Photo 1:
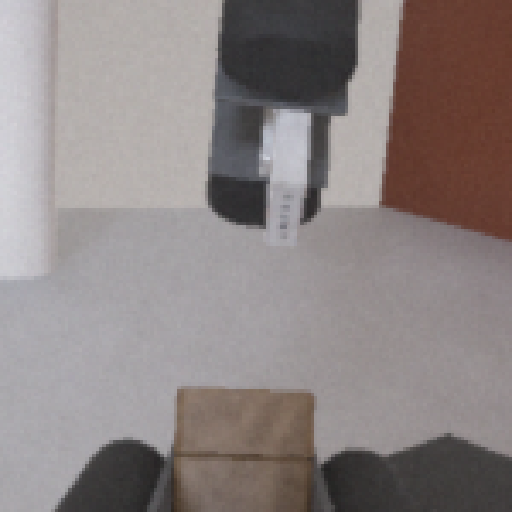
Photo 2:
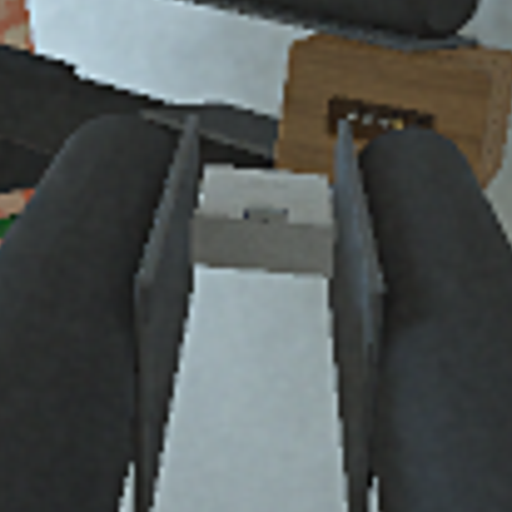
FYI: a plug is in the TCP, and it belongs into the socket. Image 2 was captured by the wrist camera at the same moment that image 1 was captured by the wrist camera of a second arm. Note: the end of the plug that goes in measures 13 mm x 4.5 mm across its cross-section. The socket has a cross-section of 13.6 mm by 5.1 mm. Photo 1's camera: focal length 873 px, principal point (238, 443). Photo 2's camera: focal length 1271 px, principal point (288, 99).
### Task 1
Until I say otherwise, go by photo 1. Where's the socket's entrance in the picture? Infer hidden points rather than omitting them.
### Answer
(245, 404)

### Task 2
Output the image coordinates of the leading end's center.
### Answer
(284, 217)

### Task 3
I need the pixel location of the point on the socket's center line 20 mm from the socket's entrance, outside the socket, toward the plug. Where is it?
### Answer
(251, 261)

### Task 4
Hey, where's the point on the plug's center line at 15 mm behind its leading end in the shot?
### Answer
(289, 131)

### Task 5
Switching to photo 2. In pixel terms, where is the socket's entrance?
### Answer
(379, 124)

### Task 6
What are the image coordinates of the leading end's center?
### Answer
(265, 190)

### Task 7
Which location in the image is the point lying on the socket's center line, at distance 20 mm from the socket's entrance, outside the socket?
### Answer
(335, 155)

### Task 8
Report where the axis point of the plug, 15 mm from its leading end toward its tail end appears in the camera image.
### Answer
(263, 236)

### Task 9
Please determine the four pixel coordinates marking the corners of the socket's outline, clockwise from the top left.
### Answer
(329, 94), (437, 114), (430, 155), (324, 134)

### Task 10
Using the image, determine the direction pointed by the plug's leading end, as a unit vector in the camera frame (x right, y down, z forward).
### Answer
[0.00, -0.22, 0.97]

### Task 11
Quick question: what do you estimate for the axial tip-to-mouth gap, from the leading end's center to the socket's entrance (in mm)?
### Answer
24 mm

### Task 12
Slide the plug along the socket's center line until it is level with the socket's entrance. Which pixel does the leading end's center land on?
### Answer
(328, 148)

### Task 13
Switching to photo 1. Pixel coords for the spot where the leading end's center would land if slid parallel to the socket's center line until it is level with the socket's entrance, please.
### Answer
(277, 398)

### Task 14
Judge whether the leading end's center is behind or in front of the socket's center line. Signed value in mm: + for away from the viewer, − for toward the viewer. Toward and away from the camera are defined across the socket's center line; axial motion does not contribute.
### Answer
-6

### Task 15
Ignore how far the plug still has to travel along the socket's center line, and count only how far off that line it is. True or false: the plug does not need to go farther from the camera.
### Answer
False

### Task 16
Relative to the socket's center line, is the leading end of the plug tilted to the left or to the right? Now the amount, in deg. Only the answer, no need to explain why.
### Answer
left, 1 degree

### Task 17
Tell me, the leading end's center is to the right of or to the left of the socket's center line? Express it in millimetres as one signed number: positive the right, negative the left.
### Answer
+4

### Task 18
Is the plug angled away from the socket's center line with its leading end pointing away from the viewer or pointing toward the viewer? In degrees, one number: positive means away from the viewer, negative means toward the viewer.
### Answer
-18

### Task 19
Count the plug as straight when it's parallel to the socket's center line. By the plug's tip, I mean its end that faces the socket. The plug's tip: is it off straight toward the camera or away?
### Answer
Toward, by 18°.
